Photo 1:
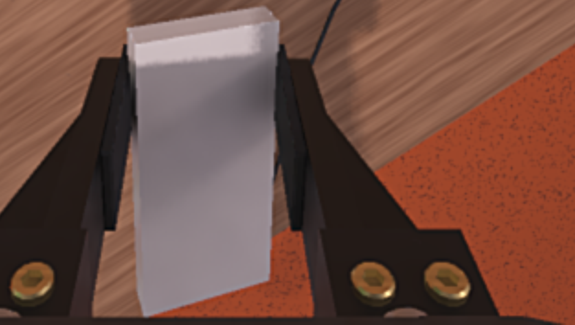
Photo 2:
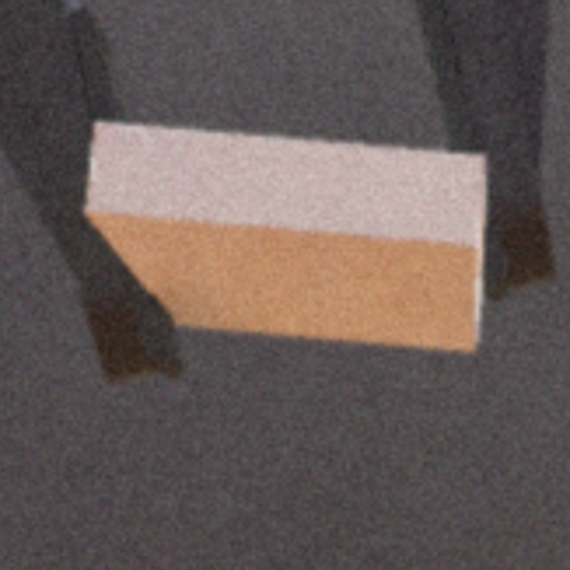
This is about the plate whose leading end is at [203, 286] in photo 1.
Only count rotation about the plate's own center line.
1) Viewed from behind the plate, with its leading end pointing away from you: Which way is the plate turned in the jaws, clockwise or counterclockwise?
Counterclockwise
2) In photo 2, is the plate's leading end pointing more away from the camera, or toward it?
Toward
